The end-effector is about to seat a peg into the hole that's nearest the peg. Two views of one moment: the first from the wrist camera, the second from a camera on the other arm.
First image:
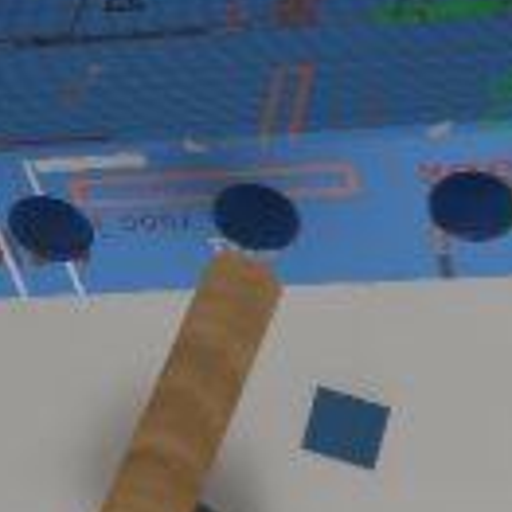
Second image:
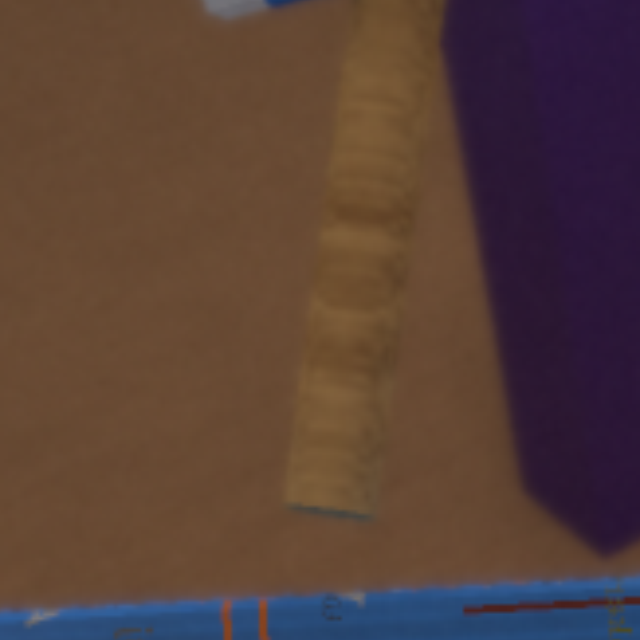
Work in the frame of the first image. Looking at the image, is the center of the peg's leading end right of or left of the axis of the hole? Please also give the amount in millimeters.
0.3 mm right
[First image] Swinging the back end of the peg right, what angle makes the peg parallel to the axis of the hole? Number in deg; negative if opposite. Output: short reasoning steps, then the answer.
Tip at [245, 278]
20 mm back along its center line: [173, 448]
If it were straight, that would be at [205, 438]
The difference has a component of 28.9 px left
At about 11.48 px/mm, that's 28.9 / 11.48 = 2.5 mm
Its back end leans asin(2.5 / 20) = 7° that way, so its tip points right
Answer: +7
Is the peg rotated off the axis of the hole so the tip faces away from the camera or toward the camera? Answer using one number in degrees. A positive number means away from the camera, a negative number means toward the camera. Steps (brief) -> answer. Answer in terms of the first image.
If it were straight, the peg would be seen about 45° from end-on
It's seen about 54° from end-on
Its back end leans 54 - 45 = 9° away from the camera, so its tip points toward the camera
Answer: -9
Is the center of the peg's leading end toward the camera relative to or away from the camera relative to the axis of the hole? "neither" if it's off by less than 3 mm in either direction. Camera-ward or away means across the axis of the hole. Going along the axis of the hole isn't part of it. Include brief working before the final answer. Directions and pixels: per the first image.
The first image: tip at [245, 278], hole at [256, 218]
The second image: tip at [329, 512], hole at [327, 594]
Let g be the gap along the axis, d the offset away from the first image's camera, and s the offset to the right in the first image
s ≈ 0.3 mm
In the first image it looks 5.6 mm out along the axis: 0.69 g + 0.73 d = 5.6
In the second image it looks 6.6 mm out along the axis: 1.0 g + 0.01 d = 6.6
Solving: g = 6.6 mm, d = 1.4 mm
Answer: neither
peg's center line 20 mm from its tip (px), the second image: [362, 270]
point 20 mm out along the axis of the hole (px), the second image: [311, 343]
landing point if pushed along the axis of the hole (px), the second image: [334, 593]
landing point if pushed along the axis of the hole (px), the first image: [256, 230]
